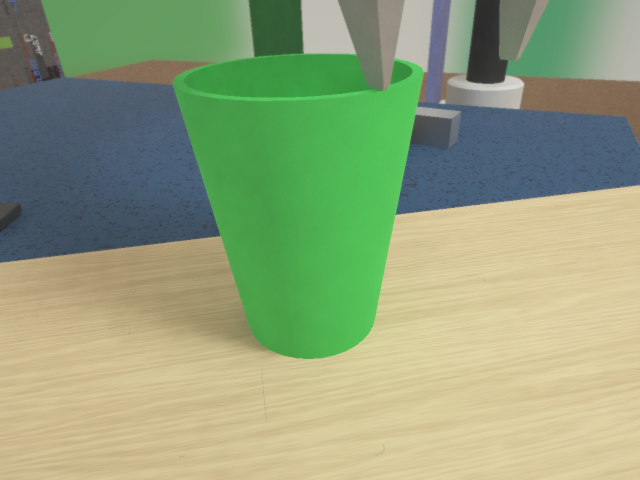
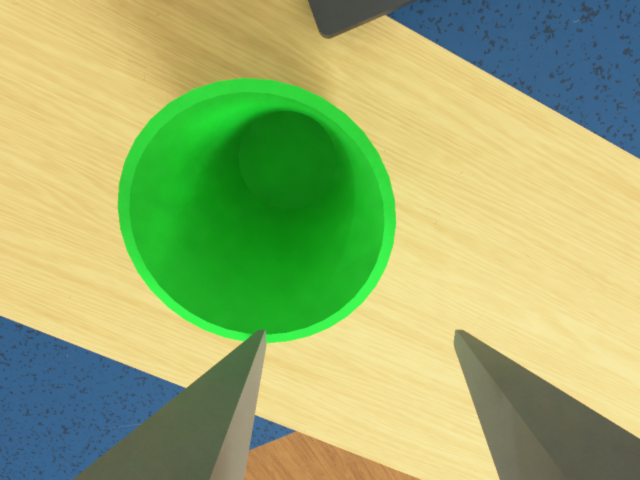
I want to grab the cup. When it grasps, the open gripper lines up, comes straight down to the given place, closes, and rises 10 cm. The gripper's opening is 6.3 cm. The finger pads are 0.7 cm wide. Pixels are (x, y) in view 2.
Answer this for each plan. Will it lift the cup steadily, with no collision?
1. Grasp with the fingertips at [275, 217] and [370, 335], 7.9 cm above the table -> Yes.
